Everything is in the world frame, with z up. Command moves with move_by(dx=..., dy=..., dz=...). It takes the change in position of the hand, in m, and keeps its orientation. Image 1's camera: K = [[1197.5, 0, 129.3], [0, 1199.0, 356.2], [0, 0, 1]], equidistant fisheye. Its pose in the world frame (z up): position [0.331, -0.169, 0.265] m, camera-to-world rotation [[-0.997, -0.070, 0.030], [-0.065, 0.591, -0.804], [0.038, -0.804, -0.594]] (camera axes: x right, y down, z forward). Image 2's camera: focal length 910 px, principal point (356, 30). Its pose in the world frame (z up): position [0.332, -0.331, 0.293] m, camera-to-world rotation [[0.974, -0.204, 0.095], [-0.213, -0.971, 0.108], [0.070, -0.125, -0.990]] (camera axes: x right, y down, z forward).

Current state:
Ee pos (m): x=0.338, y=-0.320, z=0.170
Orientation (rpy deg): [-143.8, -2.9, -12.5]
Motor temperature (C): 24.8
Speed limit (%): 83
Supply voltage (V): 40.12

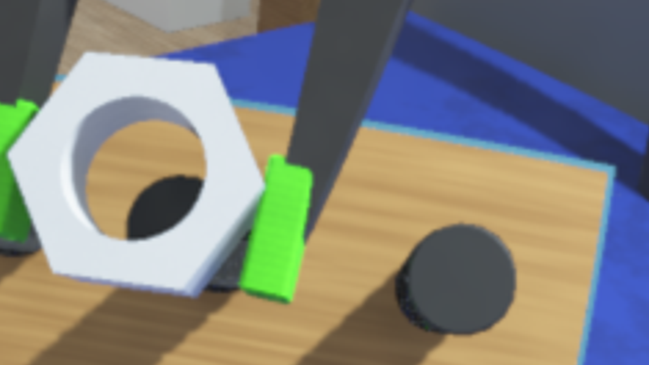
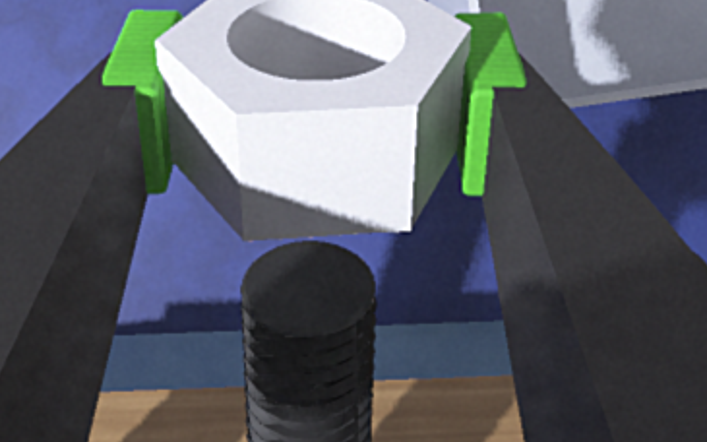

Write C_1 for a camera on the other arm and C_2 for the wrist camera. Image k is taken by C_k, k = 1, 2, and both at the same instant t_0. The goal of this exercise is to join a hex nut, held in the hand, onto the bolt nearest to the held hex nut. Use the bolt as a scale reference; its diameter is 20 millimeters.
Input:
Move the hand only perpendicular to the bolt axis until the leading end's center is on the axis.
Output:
move_by(dx=-0.001, dy=0.003, dz=-0.004)
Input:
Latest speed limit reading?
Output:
83%
